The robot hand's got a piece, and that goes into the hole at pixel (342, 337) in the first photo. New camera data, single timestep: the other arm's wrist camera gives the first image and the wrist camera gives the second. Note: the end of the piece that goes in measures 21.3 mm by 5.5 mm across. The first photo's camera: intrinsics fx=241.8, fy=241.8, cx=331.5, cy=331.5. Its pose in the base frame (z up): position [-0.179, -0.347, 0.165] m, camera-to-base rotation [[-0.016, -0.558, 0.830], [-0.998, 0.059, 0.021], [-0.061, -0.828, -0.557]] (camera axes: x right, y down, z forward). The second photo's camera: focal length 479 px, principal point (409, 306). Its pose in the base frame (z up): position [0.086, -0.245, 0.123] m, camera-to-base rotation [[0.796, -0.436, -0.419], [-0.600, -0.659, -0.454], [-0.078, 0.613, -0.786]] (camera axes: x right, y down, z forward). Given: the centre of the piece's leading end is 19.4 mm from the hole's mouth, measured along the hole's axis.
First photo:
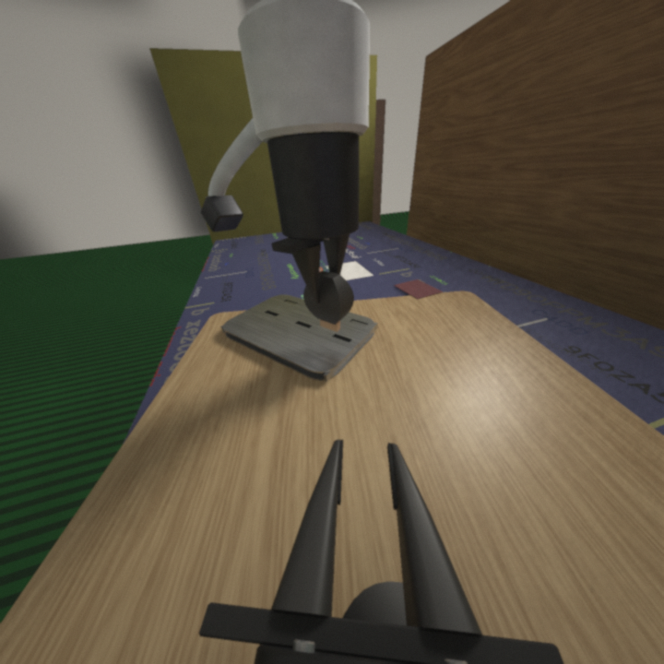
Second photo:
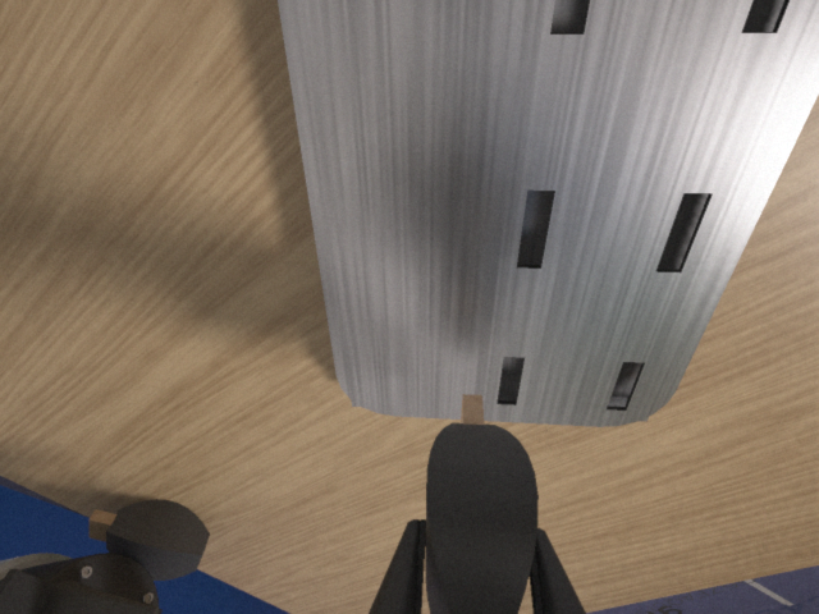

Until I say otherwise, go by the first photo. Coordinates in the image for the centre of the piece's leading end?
(330, 327)

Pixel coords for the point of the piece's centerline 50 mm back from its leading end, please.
(327, 281)

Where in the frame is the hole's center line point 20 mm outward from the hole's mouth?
(341, 322)

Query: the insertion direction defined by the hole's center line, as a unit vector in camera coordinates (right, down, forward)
[0.06, 0.83, 0.56]

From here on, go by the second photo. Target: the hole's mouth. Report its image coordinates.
(510, 382)

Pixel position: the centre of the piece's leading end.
(470, 417)

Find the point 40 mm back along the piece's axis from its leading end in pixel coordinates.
(475, 559)

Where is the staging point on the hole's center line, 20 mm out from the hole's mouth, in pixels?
(516, 431)

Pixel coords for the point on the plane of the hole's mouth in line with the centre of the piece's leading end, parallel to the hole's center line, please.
(468, 370)

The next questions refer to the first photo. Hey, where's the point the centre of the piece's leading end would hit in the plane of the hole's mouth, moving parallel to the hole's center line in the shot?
(331, 343)

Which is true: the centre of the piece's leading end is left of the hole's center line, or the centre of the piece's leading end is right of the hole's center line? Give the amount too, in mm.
Left, 11.8 mm

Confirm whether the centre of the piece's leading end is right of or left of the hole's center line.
Left

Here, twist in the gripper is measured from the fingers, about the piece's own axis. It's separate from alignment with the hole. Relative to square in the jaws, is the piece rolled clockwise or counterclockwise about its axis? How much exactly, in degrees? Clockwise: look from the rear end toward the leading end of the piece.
0°

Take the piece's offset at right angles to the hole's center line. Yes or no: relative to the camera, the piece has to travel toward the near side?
No

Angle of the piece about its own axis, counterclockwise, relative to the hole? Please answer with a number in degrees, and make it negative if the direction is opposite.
0

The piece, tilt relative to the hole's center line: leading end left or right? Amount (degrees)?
Left, 1°
